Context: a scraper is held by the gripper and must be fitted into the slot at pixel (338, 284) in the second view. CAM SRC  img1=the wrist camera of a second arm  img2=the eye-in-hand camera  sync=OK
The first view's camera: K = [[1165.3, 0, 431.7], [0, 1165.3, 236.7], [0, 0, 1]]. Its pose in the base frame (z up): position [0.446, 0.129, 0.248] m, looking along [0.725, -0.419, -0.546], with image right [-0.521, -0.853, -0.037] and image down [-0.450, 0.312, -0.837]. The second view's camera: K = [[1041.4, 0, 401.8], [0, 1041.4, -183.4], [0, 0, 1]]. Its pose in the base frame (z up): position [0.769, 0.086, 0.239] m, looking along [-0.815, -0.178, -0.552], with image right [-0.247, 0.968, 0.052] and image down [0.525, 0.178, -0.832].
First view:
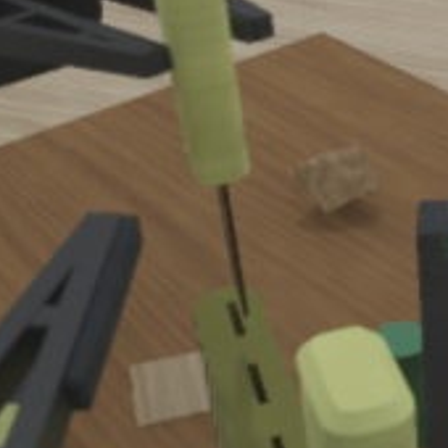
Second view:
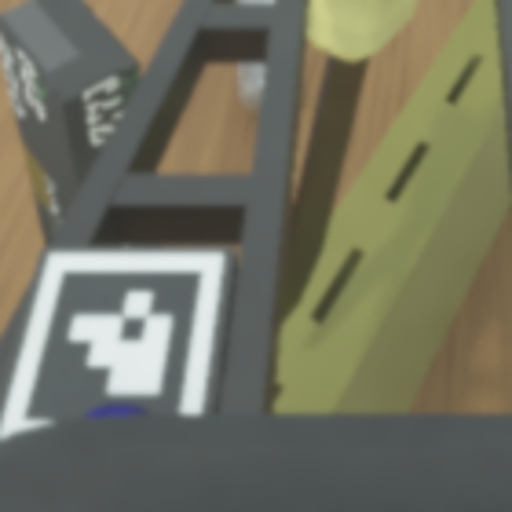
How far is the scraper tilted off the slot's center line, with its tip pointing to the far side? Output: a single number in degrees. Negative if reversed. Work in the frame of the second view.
-13.5
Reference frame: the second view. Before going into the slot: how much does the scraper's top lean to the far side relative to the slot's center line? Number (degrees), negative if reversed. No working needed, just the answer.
13.5
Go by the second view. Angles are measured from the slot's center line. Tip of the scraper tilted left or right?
Left
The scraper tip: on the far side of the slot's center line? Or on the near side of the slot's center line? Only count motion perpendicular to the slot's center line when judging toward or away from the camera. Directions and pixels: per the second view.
near side
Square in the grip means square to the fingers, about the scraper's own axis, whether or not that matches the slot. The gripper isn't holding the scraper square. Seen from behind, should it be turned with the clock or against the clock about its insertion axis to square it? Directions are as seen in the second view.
It should be turned against the clock.
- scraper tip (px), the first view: [243, 309]
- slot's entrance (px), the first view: [257, 383]
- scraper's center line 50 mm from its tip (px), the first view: [219, 173]
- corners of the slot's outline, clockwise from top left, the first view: [245, 364], [256, 362], [269, 402], [258, 404]
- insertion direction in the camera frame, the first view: [0.04, 0.84, 0.55]
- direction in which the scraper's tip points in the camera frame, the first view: [-0.02, 0.65, 0.76]
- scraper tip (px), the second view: [289, 314]
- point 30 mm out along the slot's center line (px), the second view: [341, 179]
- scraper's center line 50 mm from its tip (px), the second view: [349, 59]
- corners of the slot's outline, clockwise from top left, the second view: [353, 246], [365, 252], [321, 325], [308, 318]
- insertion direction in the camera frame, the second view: [-0.05, 0.83, 0.55]
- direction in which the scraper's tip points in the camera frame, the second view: [-0.22, 0.92, 0.32]
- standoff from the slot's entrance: 12.0 mm
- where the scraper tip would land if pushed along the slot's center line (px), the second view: [289, 353]
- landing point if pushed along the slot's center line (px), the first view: [249, 346]
